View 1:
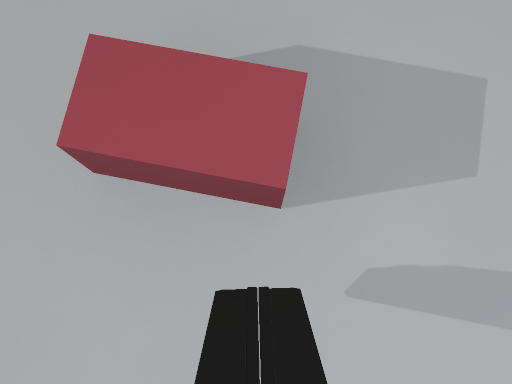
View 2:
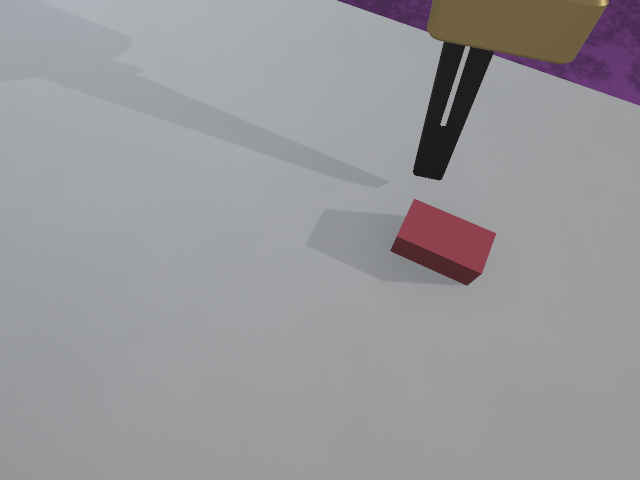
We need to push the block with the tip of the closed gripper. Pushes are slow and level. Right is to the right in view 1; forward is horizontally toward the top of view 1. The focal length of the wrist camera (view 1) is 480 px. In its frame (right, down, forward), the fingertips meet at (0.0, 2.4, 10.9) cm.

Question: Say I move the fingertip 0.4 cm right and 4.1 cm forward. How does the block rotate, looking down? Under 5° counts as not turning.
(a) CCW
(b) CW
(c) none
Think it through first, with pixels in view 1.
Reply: The push goes from (258, 299) to (274, 127).
In view 1, it goes mostly up.
The center of mass is at (191, 127). Projected to the push's height, it's at (189, 122).
The push's line passes right of the center of mass.
Pushing up, right of the center of mass, turns it counterclockwise.
Answer: a
